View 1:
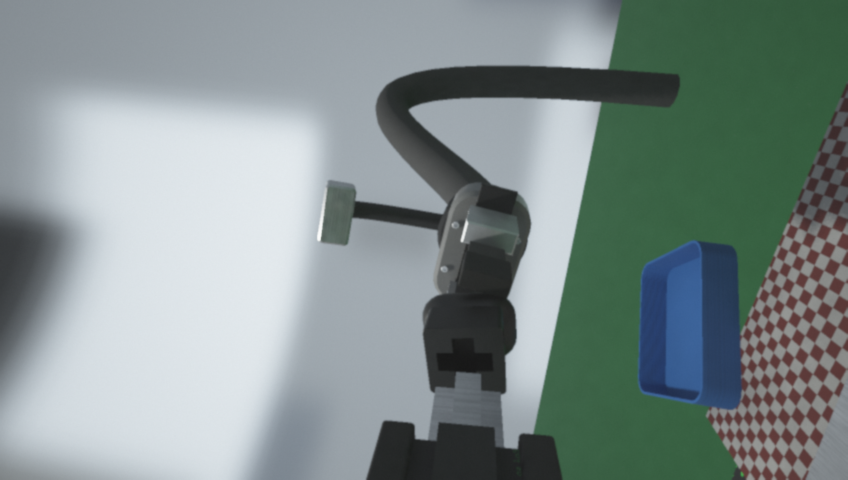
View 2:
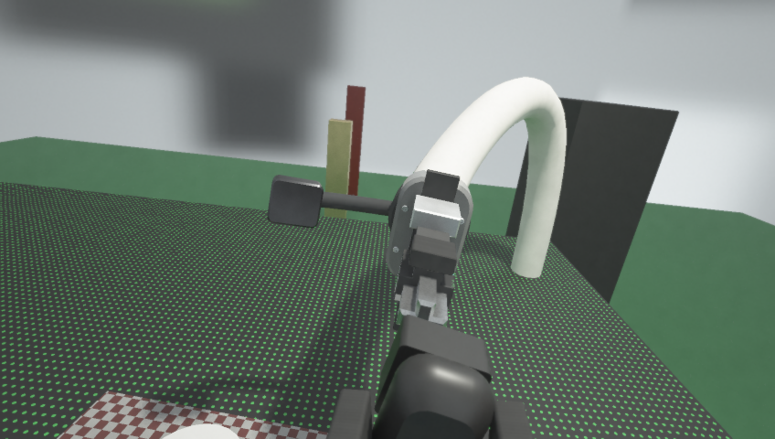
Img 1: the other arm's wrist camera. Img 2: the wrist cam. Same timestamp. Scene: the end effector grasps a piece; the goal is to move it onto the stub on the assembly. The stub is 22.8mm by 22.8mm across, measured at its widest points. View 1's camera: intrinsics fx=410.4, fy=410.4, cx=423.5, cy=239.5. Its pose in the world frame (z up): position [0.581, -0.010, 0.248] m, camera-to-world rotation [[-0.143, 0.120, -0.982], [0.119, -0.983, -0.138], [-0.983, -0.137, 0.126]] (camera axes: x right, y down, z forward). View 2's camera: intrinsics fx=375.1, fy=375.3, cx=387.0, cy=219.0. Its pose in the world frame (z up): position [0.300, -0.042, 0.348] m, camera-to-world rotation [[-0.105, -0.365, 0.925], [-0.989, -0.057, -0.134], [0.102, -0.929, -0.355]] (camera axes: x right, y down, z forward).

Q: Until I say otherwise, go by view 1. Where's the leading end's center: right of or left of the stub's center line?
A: Left
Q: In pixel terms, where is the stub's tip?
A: (467, 395)
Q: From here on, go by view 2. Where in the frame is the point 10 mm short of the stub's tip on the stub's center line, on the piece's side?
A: (420, 337)
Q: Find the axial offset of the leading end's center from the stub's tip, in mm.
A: 25.0 mm
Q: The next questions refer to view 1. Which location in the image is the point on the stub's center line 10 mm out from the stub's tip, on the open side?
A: (468, 377)
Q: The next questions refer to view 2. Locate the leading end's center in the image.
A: (431, 359)
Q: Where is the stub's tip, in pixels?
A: (421, 324)
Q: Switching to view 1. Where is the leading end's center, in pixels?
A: (464, 362)
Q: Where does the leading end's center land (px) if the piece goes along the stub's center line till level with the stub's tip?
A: (462, 405)
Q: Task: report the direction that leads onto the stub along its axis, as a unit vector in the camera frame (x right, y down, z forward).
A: [-0.13, 0.35, -0.93]
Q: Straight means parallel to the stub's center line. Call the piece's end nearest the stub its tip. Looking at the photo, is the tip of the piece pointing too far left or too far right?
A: It's pointing too far left.
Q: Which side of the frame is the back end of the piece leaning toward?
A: Right
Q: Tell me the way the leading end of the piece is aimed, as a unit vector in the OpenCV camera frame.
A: [-0.17, 0.34, -0.93]
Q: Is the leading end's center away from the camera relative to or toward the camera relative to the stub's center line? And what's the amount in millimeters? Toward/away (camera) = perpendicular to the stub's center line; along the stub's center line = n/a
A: Away, 4.6 mm
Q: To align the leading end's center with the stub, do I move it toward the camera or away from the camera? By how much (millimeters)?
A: Toward, 4.6 mm
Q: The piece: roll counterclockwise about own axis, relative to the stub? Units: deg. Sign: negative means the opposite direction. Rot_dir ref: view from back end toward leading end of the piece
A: -7
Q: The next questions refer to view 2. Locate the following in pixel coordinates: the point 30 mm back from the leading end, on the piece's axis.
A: (430, 423)
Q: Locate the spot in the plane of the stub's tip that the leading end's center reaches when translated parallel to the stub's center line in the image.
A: (431, 323)
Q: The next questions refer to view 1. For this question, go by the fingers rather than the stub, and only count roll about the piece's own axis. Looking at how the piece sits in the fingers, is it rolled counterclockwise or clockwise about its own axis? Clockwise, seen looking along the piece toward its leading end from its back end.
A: Clockwise
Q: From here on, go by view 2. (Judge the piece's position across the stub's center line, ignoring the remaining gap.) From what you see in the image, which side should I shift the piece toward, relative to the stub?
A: The left
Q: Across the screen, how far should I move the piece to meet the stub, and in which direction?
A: 4.8 mm to the left
